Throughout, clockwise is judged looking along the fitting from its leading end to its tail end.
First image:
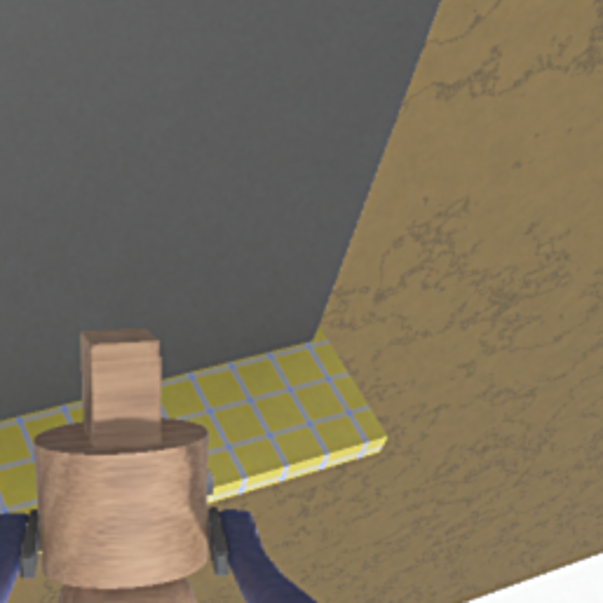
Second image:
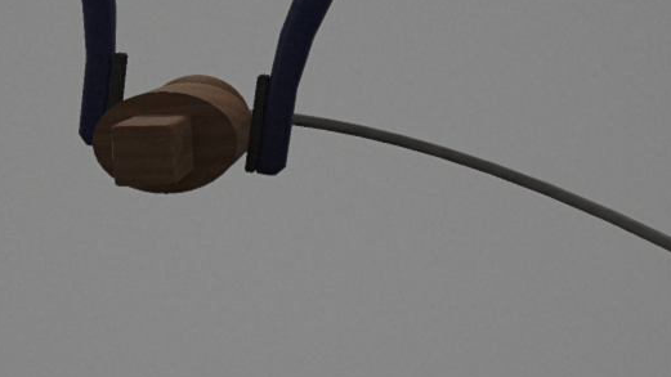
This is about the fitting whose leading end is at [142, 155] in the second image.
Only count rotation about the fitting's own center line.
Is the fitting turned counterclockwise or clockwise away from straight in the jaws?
counterclockwise
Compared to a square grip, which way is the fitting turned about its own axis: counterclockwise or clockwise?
counterclockwise
